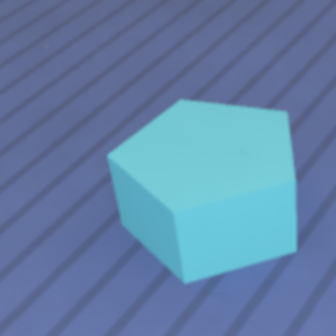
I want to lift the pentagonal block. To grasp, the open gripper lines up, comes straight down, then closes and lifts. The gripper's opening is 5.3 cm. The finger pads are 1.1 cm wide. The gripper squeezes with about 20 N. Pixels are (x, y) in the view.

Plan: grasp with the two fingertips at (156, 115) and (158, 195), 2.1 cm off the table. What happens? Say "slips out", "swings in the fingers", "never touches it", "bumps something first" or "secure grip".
bumps something first
